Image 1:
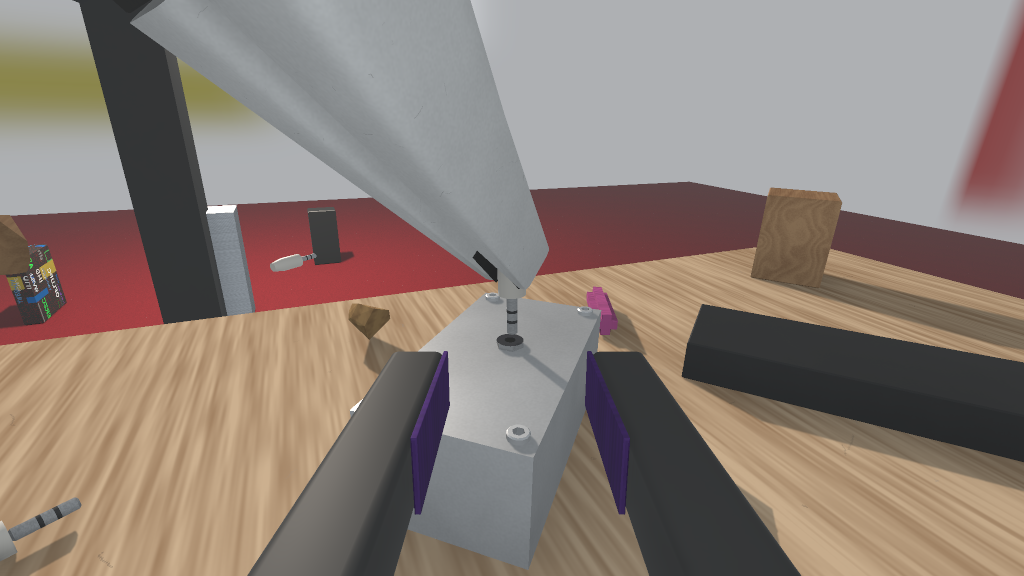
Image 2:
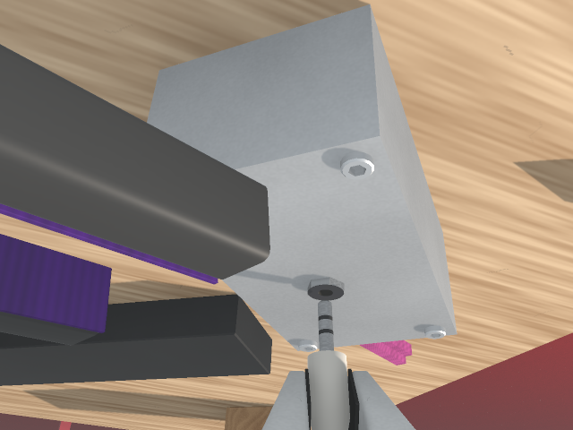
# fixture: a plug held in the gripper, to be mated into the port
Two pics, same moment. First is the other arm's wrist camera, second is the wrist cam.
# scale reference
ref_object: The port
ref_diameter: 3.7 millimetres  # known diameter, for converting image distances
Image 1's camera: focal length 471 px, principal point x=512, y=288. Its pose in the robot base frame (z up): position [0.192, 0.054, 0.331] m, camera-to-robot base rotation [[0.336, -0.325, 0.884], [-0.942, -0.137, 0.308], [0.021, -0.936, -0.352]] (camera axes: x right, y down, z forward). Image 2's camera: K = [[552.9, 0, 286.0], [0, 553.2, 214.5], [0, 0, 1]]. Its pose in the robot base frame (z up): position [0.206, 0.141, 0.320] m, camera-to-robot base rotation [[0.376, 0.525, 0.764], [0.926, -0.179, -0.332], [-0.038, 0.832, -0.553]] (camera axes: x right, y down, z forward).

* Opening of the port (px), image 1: x=510, y=339
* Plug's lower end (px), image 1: x=512, y=333
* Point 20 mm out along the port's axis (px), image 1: x=511, y=283
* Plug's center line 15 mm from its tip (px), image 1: x=511, y=291
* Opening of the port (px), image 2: x=325, y=292
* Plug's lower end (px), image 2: x=324, y=302
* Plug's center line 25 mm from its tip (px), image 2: x=328, y=405
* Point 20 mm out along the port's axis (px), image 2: x=325, y=372
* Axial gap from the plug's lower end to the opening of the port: 2.2 mm
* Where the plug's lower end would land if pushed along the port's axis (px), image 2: x=324, y=294
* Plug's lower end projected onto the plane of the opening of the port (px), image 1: x=512, y=339
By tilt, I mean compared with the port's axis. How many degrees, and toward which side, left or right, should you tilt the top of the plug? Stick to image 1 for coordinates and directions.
2 degrees, right
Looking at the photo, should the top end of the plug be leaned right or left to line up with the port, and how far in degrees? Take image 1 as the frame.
Right, 2°
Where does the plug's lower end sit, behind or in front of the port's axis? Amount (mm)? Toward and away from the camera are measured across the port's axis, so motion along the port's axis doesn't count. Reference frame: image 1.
Behind, 0.4 mm
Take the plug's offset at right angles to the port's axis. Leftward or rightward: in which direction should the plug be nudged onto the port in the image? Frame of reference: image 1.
Leftward
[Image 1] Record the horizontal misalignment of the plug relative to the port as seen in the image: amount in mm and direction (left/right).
0.7 mm right
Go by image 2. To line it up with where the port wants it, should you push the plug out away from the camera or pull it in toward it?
Pull in
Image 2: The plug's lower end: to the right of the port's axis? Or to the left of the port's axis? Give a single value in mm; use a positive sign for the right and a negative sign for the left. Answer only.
-0.3
